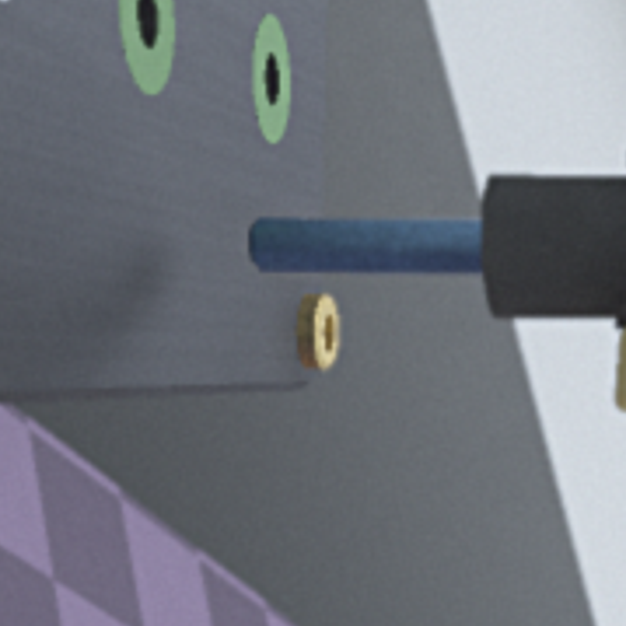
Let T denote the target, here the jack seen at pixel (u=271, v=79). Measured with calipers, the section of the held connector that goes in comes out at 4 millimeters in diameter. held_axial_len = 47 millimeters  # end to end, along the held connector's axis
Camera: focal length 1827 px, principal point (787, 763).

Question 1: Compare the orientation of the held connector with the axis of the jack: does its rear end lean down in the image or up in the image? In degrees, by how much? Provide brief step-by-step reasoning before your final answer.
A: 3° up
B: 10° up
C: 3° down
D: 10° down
Tip at (253, 245)
20 mm back along its center line: (520, 247)
If it were straight, that would be at (520, 264)
The difference has a component of 17.2 px up in the image
At about 13.89 px/mm, that's 17.2 / 13.89 = 1.2 mm
Its rear end leans asin(1.2 / 20) = 3° that way, so its tip points down in the image
=> A

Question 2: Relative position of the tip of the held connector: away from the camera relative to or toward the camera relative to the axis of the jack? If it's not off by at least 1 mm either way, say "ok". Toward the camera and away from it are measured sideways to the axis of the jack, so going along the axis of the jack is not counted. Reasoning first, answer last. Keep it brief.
Tip at (253, 245), jack at (271, 79)
Gap along the axis ≈ 5.2 mm
Pushed straight in, it lands at (184, 240)
Its miss has a component of 90.2 px toward the camera
Scale that way ≈ 4.1 px/mm
Offset = 90.2 / 4.1 = 22.0 mm
=> Toward

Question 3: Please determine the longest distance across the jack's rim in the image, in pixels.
53 px

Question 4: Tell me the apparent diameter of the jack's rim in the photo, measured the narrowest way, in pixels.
15 px

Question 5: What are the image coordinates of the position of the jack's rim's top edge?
(271, 52)

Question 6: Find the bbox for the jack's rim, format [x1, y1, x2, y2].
[264, 52, 279, 106]

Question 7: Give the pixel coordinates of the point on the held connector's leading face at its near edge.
(247, 245)

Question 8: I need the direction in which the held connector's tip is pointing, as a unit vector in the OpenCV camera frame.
[-1.00, -0.02, 0.02]

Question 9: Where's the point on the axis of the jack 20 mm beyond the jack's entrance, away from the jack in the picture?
(508, 96)

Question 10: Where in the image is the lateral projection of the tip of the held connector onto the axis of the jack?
(333, 83)

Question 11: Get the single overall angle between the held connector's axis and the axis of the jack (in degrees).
4°
